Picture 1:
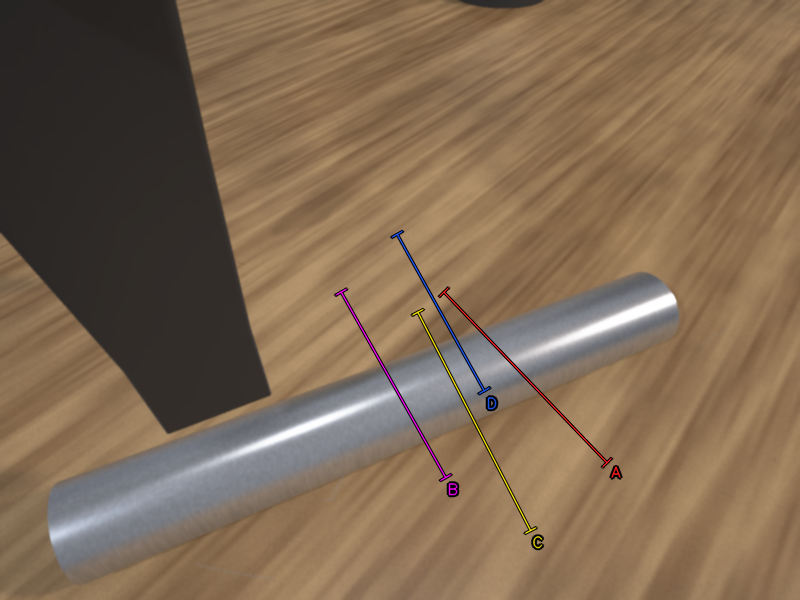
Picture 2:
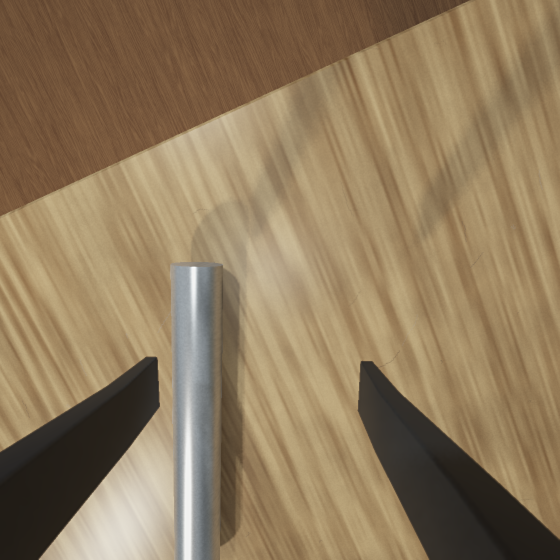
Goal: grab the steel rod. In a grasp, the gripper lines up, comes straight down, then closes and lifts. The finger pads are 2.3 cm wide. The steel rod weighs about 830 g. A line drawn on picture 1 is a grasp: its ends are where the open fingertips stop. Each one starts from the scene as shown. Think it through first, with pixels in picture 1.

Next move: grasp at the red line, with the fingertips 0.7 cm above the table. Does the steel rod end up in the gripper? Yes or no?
Open fingertips: (443, 292) and (606, 462)
Way in: clear.
The fingers overlap it by 2.0 cm from their tips.
They meet a corner or a slope.
That's too steep for friction to hold.
Answer: No

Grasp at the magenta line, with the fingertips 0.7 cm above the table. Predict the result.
Open fingertips: (341, 292) and (445, 477)
Way in: clear.
The fingers overlap it by 1.9 cm from their tips.
They only catch its edge, so the first finger pushes it aside.
Answer: A finger catches its edge, and pushes it aside.

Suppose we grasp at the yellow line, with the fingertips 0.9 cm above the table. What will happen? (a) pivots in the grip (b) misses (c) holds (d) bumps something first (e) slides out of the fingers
Open fingertips: (417, 312) and (530, 530)
Way in: clear.
The fingers overlap it by 1.7 cm from their tips.
Width at the pads: 2.7 cm
Once gripped, the pads press on it head-on.
Weight: about 830 g
Center of mass: (408, 400), 1.7 cm horizontally from the middle of where it's gripped
The pads can hold that.
Answer: c
